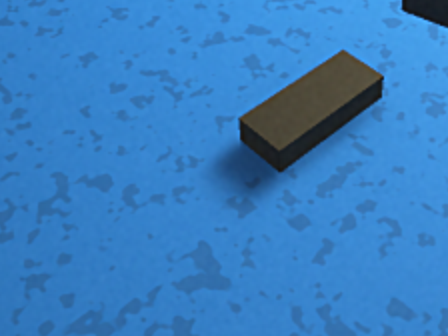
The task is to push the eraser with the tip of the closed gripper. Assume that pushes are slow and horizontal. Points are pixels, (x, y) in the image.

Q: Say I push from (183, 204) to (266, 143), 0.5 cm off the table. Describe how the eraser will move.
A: It slides along with almost no turn.
